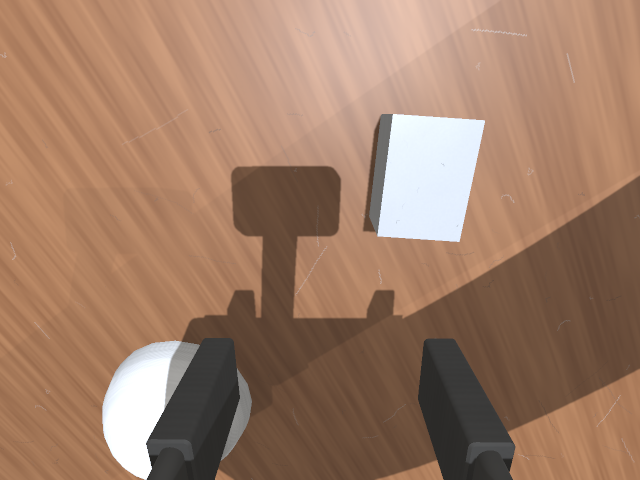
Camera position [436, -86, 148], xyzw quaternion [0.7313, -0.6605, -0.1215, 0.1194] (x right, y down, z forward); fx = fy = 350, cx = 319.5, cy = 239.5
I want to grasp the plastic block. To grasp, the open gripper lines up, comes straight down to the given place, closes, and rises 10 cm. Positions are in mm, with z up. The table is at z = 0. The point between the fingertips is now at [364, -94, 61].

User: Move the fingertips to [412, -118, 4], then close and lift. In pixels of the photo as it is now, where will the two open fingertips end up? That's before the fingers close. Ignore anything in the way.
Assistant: [331, 185] and [465, 184]

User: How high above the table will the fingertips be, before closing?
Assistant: 4 mm

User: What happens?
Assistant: It's held firmly, and lifts cleanly.
